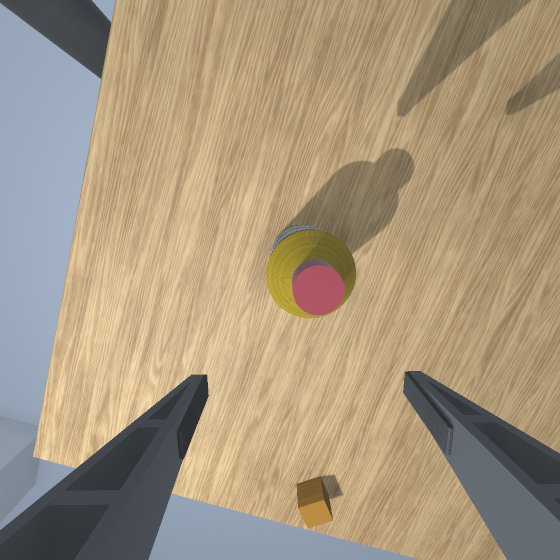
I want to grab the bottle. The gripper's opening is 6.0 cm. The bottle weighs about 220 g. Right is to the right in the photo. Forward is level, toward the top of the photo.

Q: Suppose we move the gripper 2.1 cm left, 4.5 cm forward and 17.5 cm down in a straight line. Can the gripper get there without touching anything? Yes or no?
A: No
